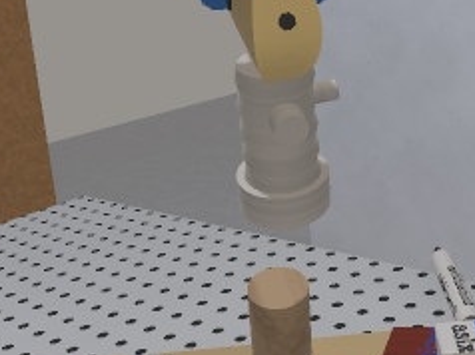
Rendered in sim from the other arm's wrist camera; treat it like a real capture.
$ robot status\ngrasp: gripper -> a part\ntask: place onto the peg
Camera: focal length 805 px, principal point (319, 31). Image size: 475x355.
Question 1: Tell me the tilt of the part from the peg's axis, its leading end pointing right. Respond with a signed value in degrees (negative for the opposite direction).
1.2
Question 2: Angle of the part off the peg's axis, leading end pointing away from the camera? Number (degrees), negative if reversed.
0.6
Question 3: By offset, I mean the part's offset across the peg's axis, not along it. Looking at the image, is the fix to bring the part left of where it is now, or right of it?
The fix is to bring it left.
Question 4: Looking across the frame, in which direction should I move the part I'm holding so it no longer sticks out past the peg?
To the left.
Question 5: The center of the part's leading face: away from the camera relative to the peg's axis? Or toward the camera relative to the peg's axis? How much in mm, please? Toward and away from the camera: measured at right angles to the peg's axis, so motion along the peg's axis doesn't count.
3.2 mm toward
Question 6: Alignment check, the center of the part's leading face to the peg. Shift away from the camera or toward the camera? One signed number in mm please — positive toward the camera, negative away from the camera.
-3.2
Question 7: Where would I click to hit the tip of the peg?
(278, 287)
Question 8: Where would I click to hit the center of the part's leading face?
(285, 201)
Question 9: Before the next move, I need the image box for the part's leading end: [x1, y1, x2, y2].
[239, 176, 330, 230]
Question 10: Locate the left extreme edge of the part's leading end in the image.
(239, 206)
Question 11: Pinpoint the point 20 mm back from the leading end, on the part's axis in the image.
(278, 125)
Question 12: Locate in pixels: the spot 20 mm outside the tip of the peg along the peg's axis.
(273, 219)
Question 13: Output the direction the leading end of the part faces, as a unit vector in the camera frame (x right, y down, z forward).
[0.05, 0.91, 0.40]
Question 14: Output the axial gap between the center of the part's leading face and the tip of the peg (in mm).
26.9
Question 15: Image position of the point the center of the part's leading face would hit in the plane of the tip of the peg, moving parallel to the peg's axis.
(290, 295)
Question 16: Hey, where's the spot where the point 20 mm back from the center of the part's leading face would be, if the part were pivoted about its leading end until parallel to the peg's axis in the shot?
(280, 125)
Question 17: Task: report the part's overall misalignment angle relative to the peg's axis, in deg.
1.4
